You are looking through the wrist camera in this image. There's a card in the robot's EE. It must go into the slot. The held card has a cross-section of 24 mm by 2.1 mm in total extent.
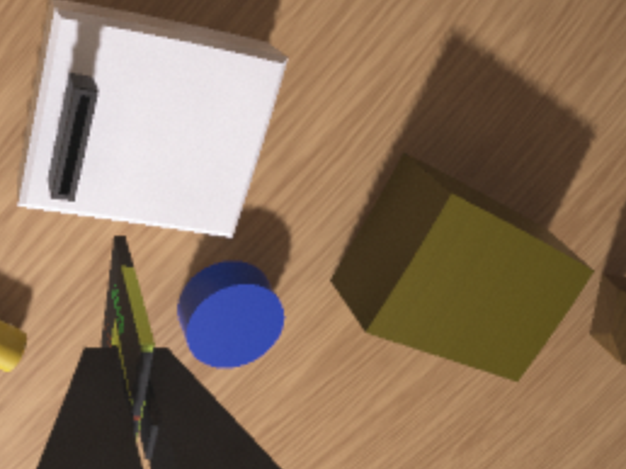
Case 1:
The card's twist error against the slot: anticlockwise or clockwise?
The twist error is anticlockwise.
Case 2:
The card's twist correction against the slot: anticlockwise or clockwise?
The twist correction is clockwise.
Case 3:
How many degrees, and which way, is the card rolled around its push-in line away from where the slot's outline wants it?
7° counterclockwise.
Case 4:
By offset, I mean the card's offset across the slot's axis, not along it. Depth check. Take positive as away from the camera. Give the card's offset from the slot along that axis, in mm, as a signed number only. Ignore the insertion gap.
+13
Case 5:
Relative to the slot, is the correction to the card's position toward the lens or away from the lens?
Toward the lens
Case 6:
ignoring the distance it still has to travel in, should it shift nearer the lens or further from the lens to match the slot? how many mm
nearer the lens, 13 mm
